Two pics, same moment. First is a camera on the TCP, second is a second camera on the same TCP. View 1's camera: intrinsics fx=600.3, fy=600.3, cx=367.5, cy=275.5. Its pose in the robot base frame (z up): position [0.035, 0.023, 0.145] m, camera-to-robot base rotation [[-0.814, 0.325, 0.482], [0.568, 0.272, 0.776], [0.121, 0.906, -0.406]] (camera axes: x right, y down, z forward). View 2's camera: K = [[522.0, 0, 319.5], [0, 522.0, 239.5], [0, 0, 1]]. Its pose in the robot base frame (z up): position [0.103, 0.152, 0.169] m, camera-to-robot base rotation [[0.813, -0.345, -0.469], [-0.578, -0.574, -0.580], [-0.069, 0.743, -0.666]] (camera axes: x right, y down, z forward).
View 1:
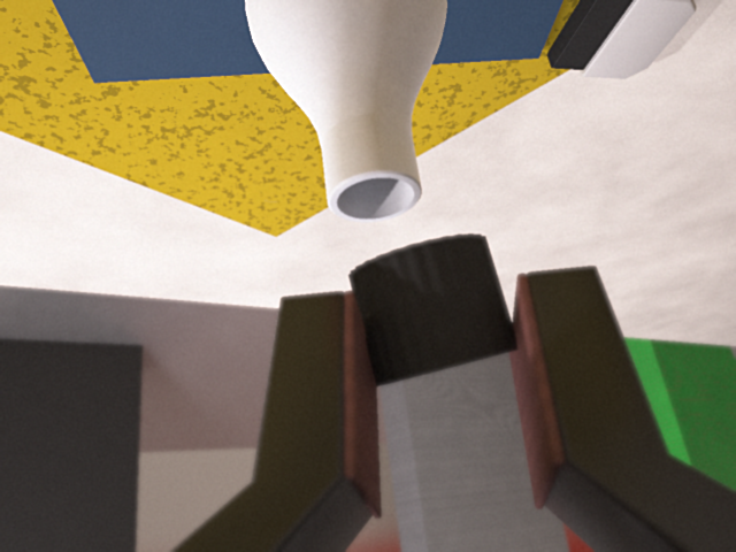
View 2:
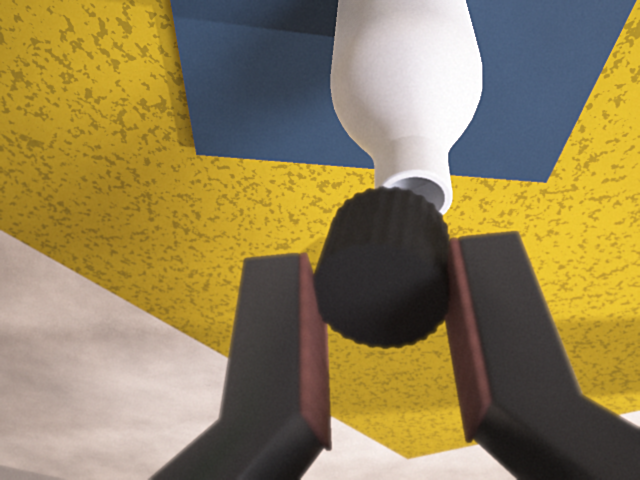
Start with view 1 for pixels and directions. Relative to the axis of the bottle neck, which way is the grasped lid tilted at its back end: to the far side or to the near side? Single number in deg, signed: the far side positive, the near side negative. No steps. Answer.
+14

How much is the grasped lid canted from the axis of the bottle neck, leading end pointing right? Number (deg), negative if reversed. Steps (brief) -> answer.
Leading end at [417, 258]
10 mm back along its center line: [435, 325]
If it were straight, that would be at [428, 323]
The difference has a component of 7.7 px right
At about 7.21 px/mm, that's 7.7 / 7.21 = 1.1 mm
Its back end leans asin(1.1 / 10) = 6° that way, so its leading end points left
Final answer: -6

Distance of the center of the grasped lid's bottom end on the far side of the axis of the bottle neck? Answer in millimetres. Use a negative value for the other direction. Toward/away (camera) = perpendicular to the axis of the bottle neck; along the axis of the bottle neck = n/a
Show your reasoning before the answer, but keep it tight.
View 1: leading end at [417, 258], bottle neck at [375, 199]
View 2: leading end at [388, 238], bottle neck at [413, 200]
Let g be the gap along the axis, d the offset away from view 1's camera, and s the offset to the right in view 1
s ≈ 4.7 mm
In view 1 it looks 9.2 mm out along the axis: 0.86 g + 0.52 d - 0.02 s = 9.2
In view 2 it looks 6.2 mm out along the axis: 0.69 g - 0.72 d - 0.04 s = 6.2
Solving: g = 10.2 mm, d = 0.9 mm
Final answer: +0.9
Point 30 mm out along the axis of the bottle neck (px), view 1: [404, 397]
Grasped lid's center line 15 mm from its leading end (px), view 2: [379, 294]
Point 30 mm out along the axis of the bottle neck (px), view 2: [423, 341]
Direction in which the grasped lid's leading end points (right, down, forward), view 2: [0.20, -0.57, 0.80]
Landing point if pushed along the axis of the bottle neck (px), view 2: [387, 197]
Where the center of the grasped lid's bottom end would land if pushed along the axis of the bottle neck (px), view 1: [406, 197]
